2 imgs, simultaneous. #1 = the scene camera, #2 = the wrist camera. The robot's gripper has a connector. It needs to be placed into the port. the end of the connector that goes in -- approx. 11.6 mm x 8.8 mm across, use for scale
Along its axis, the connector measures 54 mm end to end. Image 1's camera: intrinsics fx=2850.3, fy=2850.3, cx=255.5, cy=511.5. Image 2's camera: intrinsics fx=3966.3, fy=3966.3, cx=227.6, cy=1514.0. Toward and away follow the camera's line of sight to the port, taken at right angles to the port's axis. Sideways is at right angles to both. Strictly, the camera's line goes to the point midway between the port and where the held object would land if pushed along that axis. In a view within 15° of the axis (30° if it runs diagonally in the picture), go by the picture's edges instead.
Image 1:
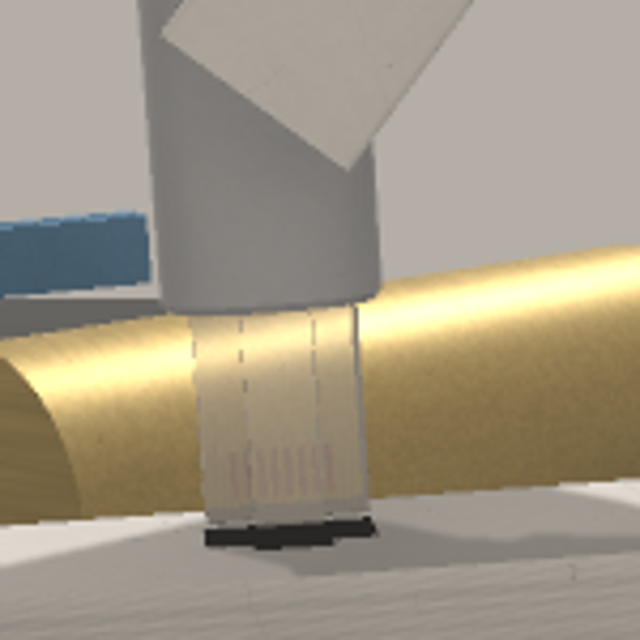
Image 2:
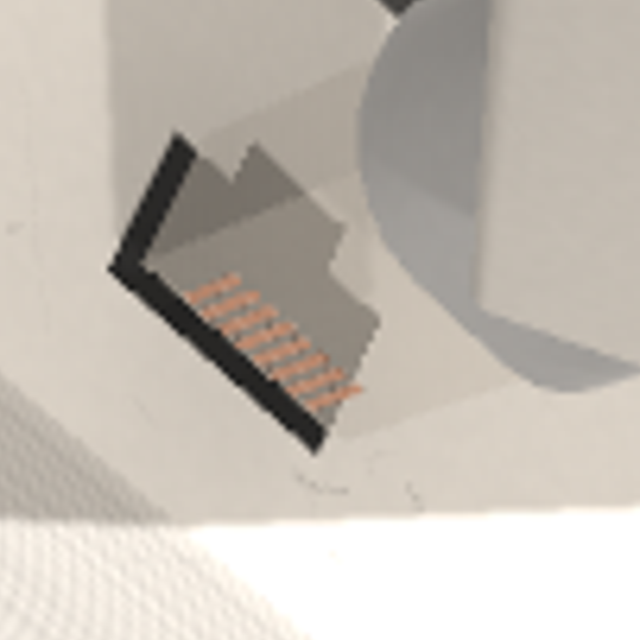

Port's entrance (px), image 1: (289, 532)
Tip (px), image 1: (286, 510)
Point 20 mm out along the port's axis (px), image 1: (271, 254)
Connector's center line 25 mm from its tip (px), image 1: (261, 161)
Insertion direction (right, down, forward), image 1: [0.07, 0.98, 0.19]
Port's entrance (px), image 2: (247, 295)
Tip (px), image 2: (270, 292)
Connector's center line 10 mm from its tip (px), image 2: (425, 229)
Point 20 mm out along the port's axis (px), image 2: (567, 163)
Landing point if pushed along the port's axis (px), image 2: (248, 301)
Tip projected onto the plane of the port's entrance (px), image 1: (287, 532)
